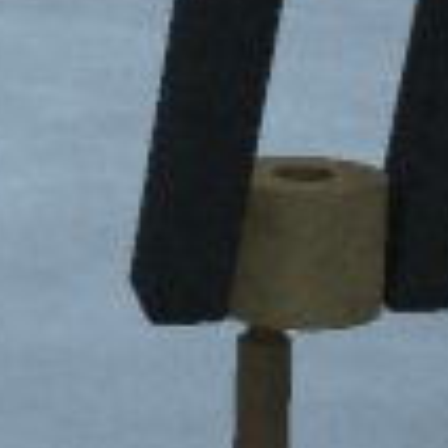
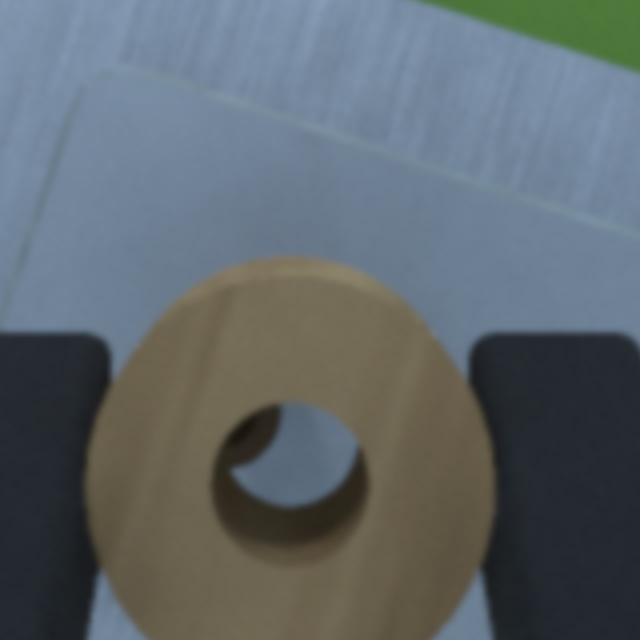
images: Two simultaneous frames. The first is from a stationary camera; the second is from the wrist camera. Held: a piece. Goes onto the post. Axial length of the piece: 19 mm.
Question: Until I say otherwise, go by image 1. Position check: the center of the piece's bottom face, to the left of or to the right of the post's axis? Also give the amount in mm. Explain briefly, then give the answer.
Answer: Leading end at [298, 309], post at [265, 327]
Gap along the axis ≈ 2.5 mm
Pushed straight on, it lands at [297, 327]
Its miss has a component of 32.8 px to the right
Scale that way ≈ 7.38 px/mm
Offset = 32.8 / 7.38 = 4.4 mm
=> 4.4 mm right

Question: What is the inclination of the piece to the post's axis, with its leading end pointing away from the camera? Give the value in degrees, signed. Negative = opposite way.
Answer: 0
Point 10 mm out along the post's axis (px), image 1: [267, 255]
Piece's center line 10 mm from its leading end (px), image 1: [301, 238]
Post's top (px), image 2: [224, 414]
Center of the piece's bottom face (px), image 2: [290, 434]
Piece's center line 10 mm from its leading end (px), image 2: [290, 459]
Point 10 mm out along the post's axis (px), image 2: [217, 436]
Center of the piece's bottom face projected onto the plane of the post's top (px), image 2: [290, 429]
